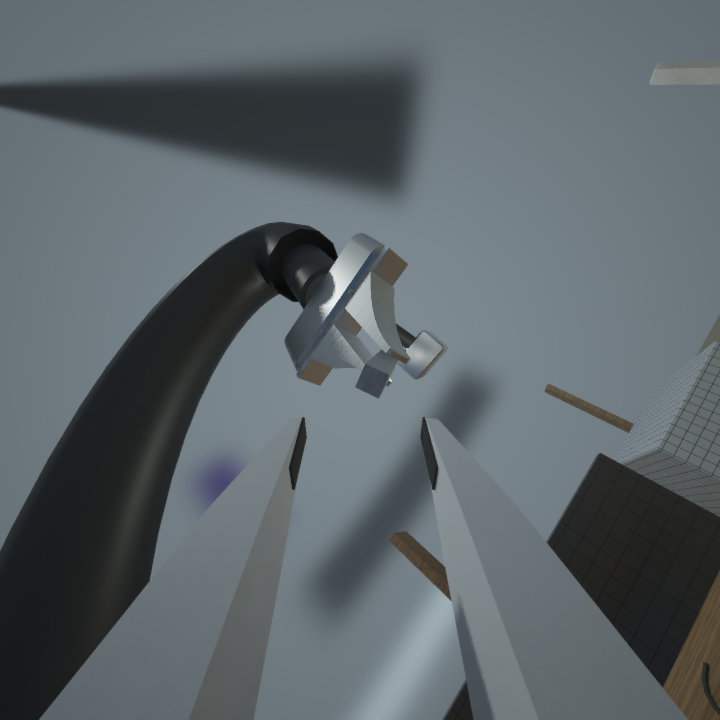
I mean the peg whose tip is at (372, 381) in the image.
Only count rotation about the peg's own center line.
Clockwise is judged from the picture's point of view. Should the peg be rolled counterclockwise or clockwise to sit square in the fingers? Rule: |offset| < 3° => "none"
clockwise
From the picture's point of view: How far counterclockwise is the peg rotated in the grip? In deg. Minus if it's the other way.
13
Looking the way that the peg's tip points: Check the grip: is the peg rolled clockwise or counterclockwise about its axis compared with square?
clockwise
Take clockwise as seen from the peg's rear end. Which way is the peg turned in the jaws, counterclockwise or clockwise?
clockwise
